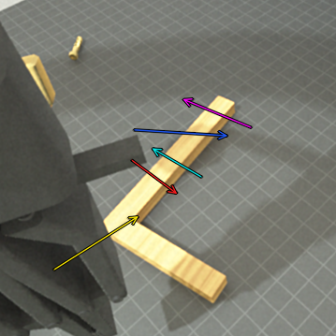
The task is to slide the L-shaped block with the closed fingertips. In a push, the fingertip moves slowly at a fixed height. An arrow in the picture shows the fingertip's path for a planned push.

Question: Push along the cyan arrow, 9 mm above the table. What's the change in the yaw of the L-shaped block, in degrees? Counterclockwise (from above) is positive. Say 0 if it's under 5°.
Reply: 23

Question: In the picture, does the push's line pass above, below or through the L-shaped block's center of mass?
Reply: Above it

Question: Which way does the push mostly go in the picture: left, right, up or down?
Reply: left

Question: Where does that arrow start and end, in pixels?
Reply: From (201, 176) to (153, 148)
